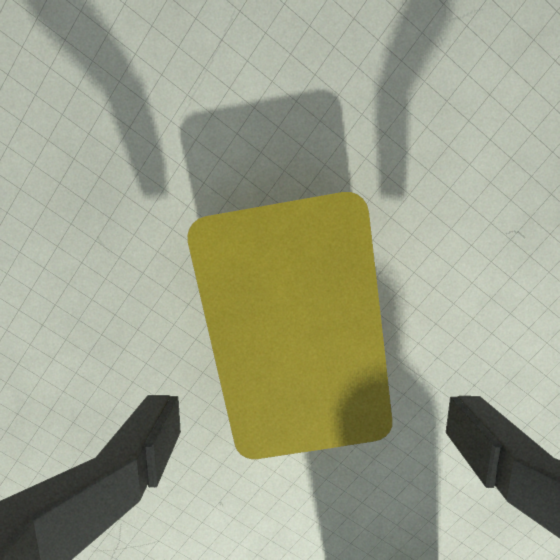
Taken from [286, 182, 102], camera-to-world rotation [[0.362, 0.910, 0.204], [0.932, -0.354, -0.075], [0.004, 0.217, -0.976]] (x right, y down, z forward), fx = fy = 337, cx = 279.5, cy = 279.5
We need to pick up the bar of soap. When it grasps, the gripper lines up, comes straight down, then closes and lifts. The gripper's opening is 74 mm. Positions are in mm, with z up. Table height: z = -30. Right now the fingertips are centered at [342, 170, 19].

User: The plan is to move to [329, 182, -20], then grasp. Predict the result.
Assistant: A finger hits the bar of soap on the way in.

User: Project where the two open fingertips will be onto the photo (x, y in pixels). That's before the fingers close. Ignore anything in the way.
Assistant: [224, 313] and [419, 314]

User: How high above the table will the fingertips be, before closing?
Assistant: 10 mm
